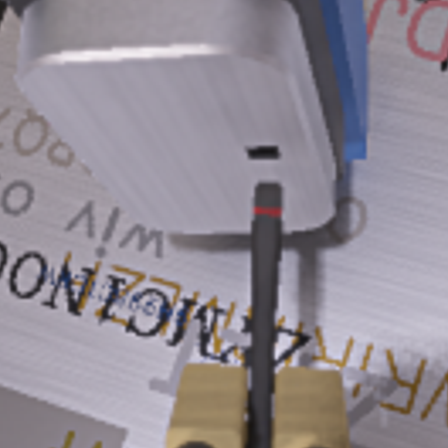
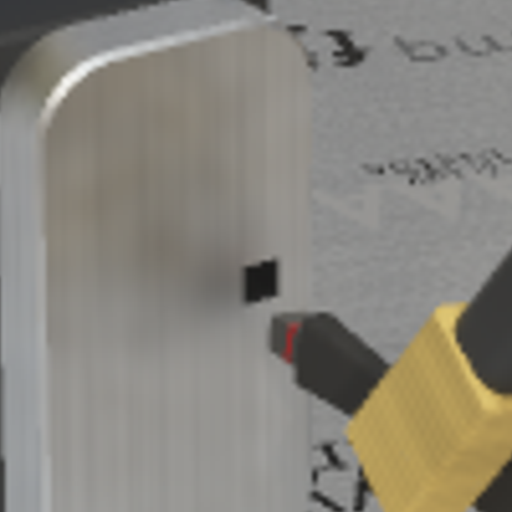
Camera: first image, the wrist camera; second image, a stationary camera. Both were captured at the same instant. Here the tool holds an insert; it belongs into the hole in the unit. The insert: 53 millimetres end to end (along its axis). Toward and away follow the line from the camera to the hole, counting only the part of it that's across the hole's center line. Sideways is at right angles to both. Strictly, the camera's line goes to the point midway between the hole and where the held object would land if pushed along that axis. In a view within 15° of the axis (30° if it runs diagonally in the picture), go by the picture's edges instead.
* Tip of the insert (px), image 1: [268, 185]
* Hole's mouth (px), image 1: [263, 152]
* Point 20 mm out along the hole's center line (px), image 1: [258, 276]
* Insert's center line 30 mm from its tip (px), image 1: [262, 371]
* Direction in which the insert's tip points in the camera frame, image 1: [0.05, -0.96, 0.26]
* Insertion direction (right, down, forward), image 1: [0.05, -0.96, 0.26]
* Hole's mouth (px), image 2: [261, 281]
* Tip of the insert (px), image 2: [280, 325]
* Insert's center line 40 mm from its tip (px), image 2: [481, 470]
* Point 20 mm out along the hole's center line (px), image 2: [355, 349]
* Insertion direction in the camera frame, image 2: [-0.46, -0.26, 0.85]
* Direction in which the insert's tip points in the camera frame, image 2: [-0.46, -0.26, 0.85]
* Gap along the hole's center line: 3.8 mm
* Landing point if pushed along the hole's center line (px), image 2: [263, 313]
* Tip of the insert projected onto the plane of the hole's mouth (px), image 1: [269, 162]
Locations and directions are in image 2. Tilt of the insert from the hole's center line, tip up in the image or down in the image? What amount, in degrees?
0 degrees
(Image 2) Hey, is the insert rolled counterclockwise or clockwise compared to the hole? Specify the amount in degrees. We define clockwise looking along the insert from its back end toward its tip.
Can't tell exactly from this view: probably between 37 degrees clockwise and 5 degrees clockwise. A closer look or another angle would help.
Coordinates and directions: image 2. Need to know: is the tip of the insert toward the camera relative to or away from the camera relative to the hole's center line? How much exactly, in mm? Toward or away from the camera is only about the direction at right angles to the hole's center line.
Away, 3.2 mm
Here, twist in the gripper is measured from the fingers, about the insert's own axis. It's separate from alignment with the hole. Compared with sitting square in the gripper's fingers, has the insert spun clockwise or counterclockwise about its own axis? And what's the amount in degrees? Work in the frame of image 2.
Unclear from this view: probably between 23 degrees clockwise and 10 degrees counterclockwise. I'd look again from closer, or from another side.
